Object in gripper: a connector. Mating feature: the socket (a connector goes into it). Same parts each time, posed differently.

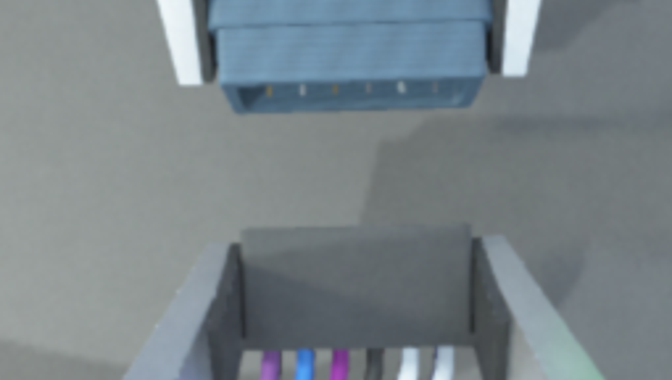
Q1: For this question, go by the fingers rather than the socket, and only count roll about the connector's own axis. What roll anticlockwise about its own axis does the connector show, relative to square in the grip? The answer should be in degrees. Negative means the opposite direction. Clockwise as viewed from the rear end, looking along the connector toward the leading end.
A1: 0
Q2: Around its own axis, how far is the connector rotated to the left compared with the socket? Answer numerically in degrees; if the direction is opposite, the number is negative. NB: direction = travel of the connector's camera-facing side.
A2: 0
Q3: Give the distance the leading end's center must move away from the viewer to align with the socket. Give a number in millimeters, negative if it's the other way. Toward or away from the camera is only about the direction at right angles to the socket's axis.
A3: 0.0
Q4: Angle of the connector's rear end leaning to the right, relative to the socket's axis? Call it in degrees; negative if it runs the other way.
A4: 0
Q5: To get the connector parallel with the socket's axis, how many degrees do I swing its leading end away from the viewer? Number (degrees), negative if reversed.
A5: 0
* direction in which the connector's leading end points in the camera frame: [-0.02, -1.00, 0.06]
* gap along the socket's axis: 24.1 mm

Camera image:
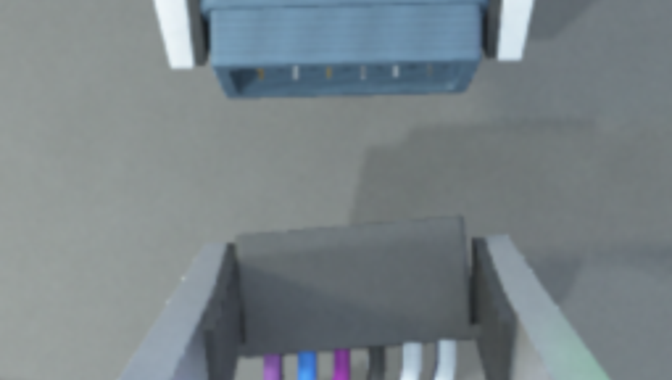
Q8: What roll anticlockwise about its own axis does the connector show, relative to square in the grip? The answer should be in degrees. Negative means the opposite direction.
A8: 0
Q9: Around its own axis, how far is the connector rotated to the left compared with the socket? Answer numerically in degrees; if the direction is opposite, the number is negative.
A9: 1
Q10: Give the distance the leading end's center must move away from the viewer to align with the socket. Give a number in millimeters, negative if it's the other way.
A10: -2.2
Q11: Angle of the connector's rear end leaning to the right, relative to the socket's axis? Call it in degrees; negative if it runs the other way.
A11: 3
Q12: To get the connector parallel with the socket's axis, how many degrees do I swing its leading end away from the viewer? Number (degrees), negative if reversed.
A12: -1
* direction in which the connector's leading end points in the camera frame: [-0.08, -0.99, 0.09]
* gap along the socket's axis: 26.3 mm

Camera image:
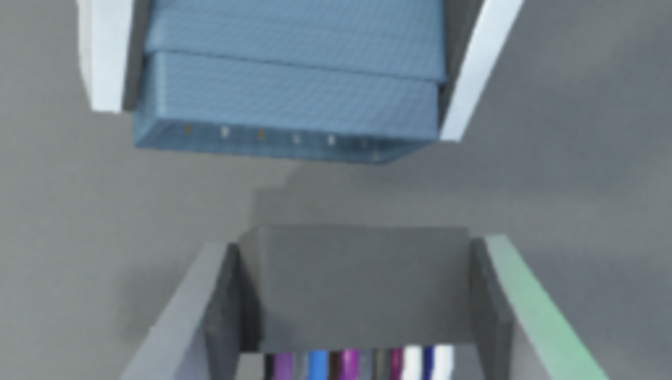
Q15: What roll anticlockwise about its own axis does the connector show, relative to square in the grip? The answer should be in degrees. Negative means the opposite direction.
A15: -23
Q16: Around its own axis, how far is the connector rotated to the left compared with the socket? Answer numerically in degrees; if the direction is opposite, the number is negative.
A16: 2
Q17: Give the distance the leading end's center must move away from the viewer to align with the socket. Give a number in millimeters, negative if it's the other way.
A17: -16.6
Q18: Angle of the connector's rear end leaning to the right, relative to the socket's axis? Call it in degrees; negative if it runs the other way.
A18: 1
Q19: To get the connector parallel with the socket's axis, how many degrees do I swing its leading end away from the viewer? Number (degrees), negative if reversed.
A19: 1
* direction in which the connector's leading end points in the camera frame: [-0.04, -1.00, 0.05]
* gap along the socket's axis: 11.8 mm

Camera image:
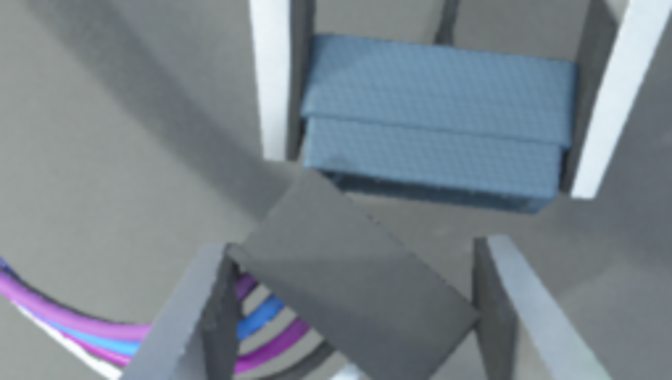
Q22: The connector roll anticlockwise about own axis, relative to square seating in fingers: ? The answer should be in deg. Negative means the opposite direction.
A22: 1
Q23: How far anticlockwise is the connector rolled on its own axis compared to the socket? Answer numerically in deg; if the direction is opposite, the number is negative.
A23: -1
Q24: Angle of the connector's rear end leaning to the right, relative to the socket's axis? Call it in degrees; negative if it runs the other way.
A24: -34
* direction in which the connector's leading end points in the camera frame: [0.66, -0.75, 0.01]
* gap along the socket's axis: 11.0 mm
